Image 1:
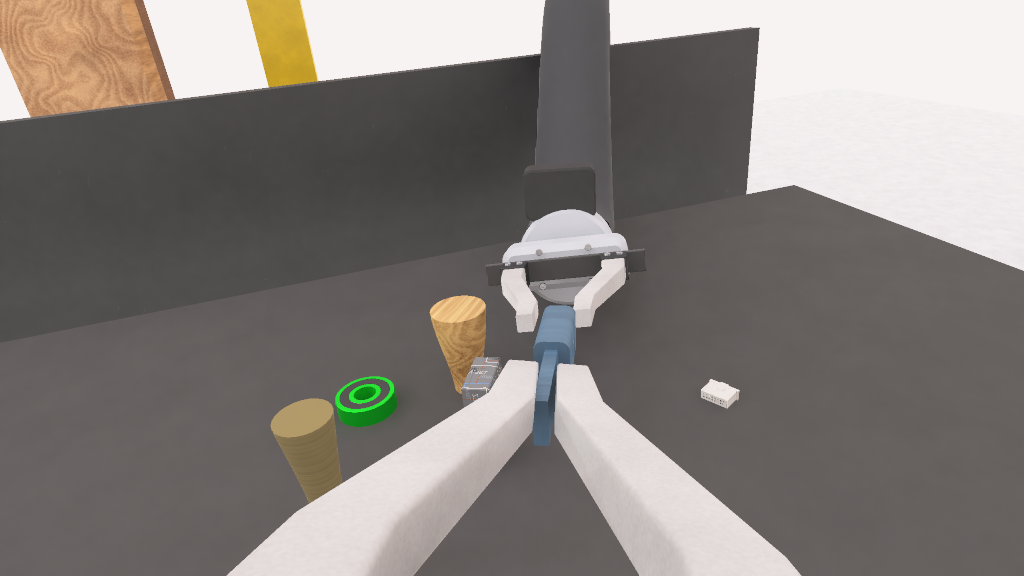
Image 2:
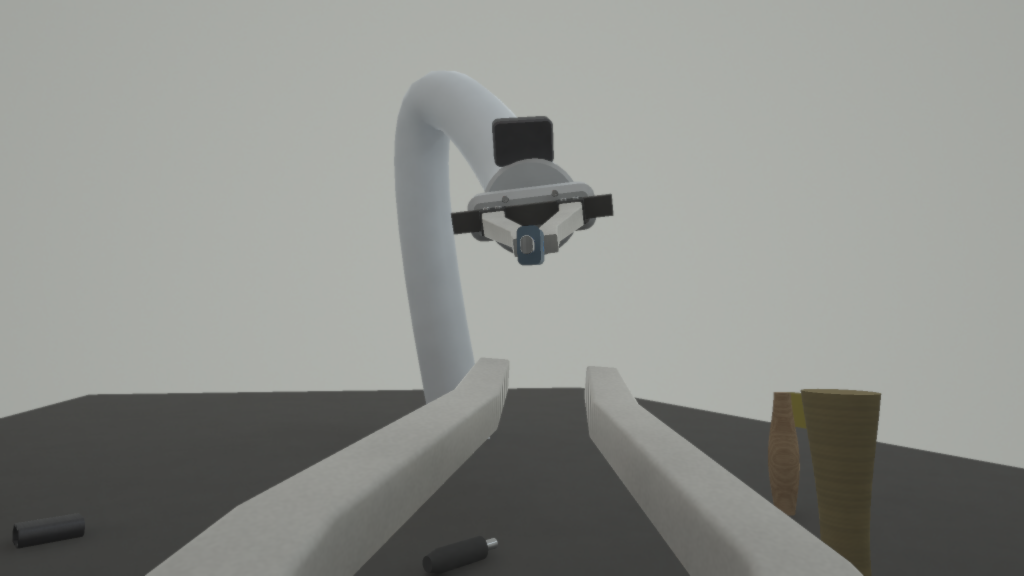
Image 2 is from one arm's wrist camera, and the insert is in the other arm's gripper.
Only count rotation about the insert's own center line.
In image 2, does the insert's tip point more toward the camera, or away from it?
Toward
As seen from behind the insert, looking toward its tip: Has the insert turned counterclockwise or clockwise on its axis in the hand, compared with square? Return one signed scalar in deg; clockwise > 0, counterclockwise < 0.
-5
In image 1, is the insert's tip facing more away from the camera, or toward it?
Away
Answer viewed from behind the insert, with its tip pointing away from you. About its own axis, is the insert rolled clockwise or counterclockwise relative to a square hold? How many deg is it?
5° counterclockwise
